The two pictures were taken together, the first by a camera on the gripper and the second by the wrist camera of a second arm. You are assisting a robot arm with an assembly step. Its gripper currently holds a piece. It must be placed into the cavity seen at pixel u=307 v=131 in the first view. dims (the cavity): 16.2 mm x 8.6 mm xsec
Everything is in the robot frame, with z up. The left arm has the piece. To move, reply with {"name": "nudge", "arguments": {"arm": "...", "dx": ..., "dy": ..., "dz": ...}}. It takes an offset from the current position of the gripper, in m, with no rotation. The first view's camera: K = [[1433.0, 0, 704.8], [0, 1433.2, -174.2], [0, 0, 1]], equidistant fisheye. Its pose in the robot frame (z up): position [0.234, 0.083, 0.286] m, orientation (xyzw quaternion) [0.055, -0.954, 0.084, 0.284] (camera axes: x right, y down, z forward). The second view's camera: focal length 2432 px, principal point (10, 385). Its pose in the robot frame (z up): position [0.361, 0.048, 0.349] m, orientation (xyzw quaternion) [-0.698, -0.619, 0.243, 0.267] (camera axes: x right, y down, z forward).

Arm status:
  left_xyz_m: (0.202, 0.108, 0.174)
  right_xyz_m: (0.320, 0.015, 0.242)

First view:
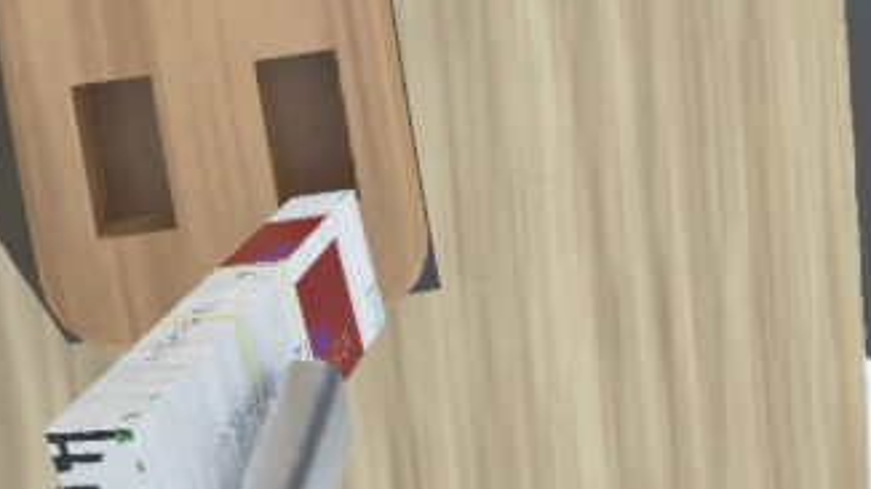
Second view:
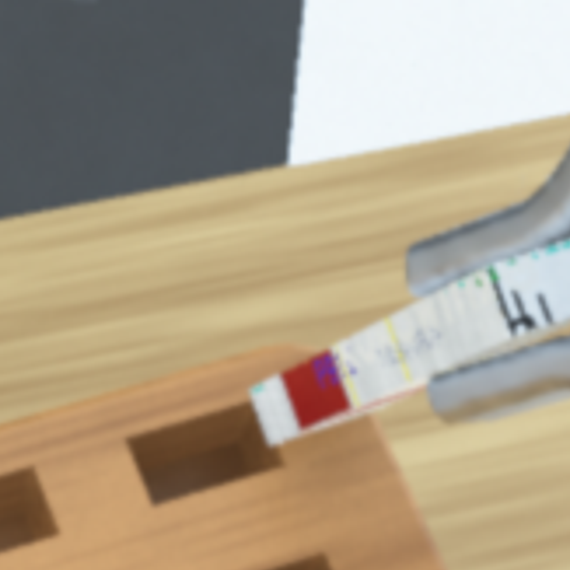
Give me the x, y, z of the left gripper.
(0.202, 0.108, 0.174)
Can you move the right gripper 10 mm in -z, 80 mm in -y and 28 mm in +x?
{"name": "nudge", "arguments": {"arm": "right", "dx": 0.028, "dy": -0.080, "dz": -0.010}}
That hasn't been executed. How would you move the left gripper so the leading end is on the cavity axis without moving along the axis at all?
{"name": "nudge", "arguments": {"arm": "left", "dx": 0.004, "dy": -0.012, "dz": 0.000}}
